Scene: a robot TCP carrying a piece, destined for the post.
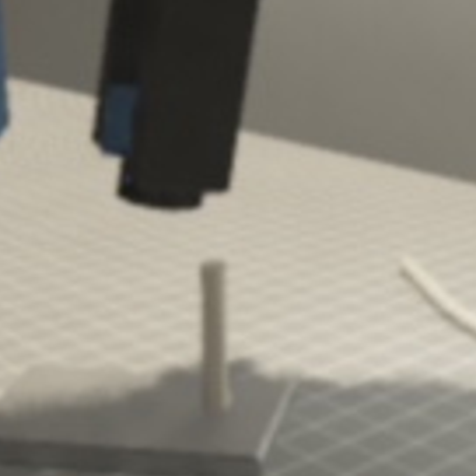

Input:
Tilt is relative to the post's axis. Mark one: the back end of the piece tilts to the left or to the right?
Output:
right
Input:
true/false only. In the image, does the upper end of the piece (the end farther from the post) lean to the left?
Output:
false
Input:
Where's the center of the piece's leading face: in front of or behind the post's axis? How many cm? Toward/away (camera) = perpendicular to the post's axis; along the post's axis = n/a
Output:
Hard to tell from this view: probably between 0.60 cm in front and 0.60 cm behind. A closer look or another angle would help.
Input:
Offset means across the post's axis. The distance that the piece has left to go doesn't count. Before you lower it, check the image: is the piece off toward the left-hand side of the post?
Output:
Yes
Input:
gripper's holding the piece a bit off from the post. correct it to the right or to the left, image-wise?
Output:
to the right
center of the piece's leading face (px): (159, 199)
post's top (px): (213, 264)
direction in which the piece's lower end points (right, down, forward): [-0.16, 0.98, 0.13]
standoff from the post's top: 1.82 cm
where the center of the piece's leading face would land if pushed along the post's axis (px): (160, 272)
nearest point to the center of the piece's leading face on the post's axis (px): (212, 193)
